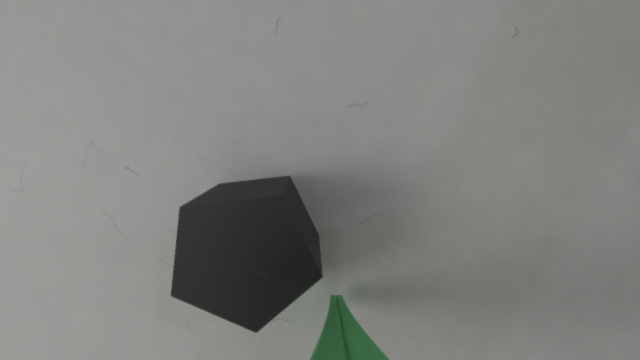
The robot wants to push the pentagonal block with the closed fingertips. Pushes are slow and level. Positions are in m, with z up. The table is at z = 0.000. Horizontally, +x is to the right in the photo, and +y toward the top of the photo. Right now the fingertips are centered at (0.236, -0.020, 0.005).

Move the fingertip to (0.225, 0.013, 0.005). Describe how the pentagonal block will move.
It slides, and turns counterclockwise by about 30° (seen from above).

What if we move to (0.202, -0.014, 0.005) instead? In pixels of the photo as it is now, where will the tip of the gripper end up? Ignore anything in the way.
(255, 292)

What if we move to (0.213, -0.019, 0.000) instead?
(281, 294)

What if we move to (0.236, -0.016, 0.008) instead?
(336, 298)
